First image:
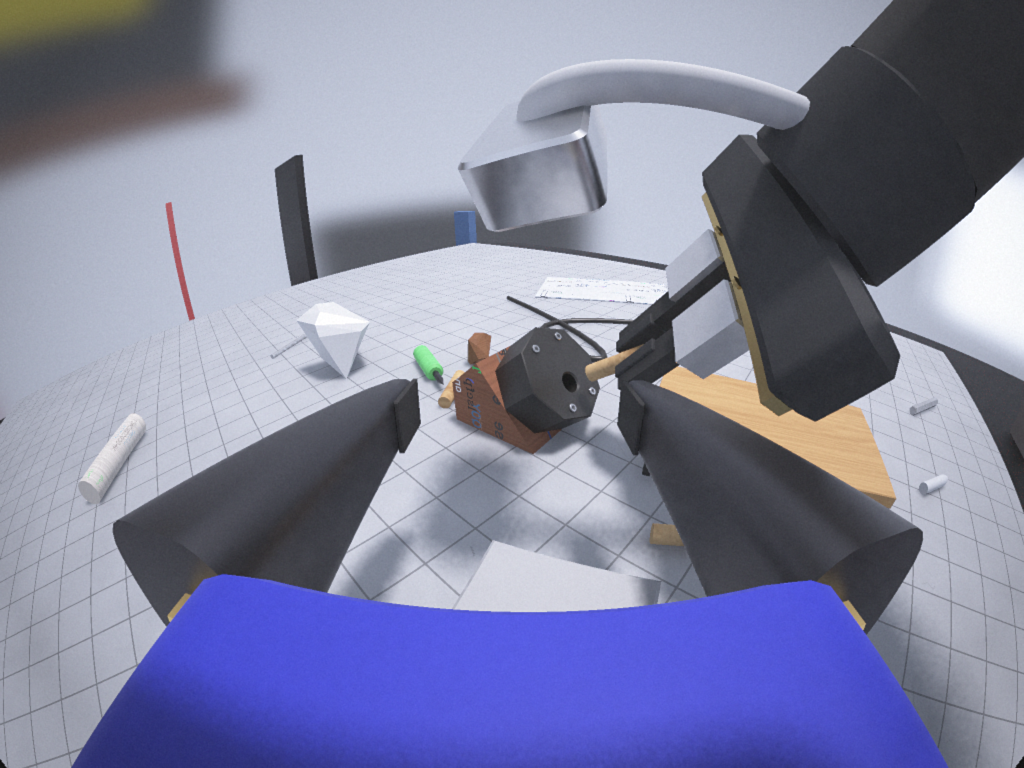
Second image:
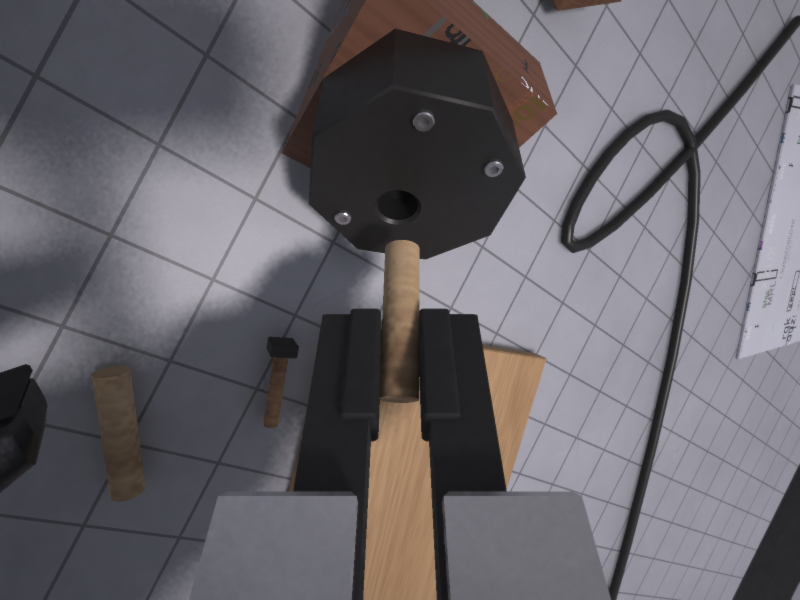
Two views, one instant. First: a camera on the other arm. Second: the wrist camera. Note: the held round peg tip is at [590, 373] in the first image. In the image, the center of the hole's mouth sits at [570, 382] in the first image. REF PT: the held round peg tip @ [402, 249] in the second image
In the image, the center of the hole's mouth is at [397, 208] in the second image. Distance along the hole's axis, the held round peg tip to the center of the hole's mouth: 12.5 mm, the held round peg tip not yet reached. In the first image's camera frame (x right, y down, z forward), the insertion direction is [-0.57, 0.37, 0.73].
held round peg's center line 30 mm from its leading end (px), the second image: [399, 362]
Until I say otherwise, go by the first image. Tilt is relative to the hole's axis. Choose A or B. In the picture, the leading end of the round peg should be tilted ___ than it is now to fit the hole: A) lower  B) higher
A
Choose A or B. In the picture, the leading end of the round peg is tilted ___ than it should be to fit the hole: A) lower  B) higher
B
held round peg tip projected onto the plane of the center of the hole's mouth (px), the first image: [574, 382]
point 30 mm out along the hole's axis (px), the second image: [396, 300]
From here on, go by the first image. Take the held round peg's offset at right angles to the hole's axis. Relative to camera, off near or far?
Far
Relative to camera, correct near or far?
Near
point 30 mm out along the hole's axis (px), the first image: [611, 359]
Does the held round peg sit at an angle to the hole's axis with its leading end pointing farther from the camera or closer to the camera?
closer
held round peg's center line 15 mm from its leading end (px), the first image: [614, 364]
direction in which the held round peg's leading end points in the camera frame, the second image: [0.02, -0.91, 0.40]
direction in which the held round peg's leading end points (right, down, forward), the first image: [-0.69, 0.28, 0.66]
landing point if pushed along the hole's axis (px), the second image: [402, 214]
